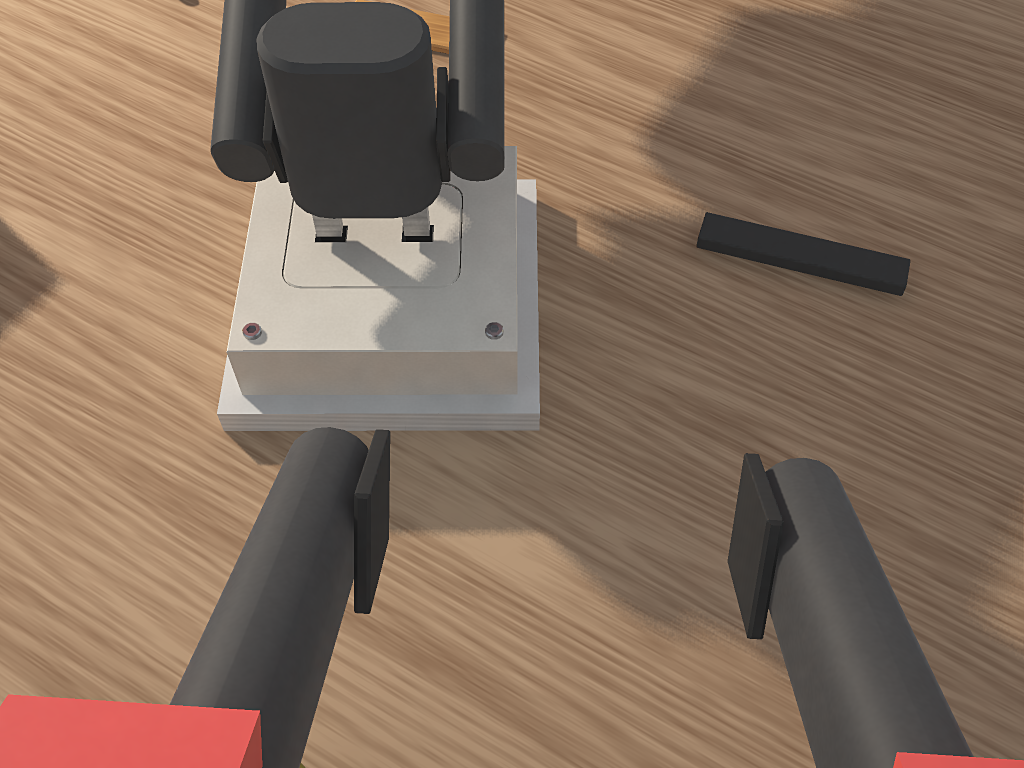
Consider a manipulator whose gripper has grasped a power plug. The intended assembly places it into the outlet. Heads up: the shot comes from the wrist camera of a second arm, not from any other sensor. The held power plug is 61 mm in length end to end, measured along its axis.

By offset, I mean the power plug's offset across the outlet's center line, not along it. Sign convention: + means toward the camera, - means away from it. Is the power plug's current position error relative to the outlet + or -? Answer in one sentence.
The error is +.

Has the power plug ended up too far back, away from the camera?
No

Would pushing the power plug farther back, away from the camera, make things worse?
No
